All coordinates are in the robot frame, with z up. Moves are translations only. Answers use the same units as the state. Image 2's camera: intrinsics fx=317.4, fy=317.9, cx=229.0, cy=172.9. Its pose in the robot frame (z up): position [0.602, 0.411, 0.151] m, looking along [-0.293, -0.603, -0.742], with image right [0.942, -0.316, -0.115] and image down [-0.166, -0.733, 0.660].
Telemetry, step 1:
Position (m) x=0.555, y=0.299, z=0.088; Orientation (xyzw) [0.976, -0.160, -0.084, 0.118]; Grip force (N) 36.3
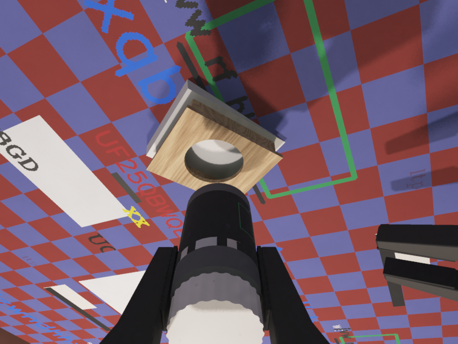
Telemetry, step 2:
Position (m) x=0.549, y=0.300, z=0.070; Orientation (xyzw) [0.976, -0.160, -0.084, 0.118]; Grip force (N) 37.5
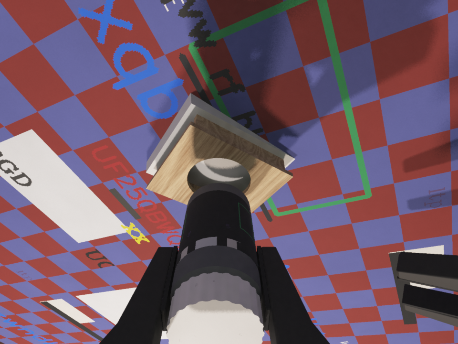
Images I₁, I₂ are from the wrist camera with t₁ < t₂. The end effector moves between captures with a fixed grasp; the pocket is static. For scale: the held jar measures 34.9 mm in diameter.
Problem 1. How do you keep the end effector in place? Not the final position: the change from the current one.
x=0.000, y=0.000, z=0.000
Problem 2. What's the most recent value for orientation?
[0.976, -0.160, -0.084, 0.118]
